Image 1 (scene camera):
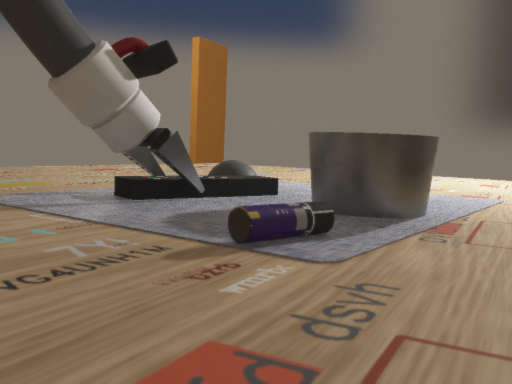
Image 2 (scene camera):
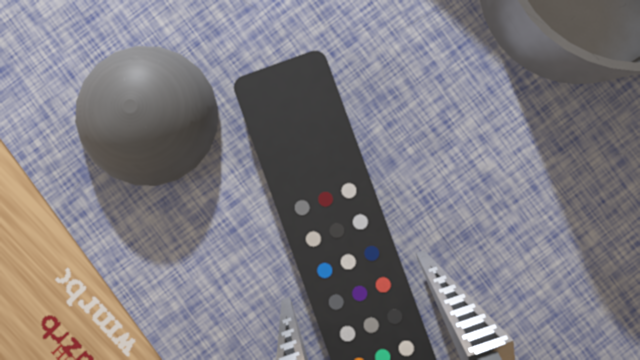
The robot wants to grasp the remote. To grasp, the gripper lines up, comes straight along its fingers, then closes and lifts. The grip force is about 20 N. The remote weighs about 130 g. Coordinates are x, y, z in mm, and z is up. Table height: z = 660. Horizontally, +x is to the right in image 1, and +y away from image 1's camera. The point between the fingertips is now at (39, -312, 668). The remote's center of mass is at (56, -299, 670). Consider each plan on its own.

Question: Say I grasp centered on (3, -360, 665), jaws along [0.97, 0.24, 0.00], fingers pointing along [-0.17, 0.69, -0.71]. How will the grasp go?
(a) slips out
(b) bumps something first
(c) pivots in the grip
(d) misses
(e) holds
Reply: a

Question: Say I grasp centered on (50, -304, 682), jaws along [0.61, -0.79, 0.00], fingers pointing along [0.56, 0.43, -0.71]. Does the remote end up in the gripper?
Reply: No.

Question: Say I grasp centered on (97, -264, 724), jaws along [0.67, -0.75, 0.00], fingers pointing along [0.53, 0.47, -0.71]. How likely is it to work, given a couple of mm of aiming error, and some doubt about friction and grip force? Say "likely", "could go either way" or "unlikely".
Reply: unlikely

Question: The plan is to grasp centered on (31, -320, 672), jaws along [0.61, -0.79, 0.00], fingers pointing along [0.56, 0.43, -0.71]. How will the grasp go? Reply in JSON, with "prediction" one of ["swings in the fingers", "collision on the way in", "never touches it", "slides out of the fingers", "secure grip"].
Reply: {"prediction": "secure grip"}

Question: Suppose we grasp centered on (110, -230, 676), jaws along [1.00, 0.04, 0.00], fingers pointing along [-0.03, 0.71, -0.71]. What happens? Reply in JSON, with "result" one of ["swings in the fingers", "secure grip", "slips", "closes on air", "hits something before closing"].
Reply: {"result": "slips"}

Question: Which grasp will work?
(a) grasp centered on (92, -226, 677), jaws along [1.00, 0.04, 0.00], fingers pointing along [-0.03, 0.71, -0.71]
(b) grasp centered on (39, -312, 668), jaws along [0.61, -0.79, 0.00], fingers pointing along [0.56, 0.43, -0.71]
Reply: (b)

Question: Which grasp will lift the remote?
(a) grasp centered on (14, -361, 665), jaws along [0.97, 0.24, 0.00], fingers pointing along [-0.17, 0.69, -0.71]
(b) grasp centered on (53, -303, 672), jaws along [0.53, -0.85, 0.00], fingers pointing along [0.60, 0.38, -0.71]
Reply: (b)

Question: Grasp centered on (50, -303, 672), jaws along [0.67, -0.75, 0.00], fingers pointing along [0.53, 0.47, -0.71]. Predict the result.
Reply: It's held firmly, and lifts cleanly.

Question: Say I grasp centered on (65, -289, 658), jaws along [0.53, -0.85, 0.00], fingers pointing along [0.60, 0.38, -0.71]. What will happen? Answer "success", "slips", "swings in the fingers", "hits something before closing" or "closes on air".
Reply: hits something before closing
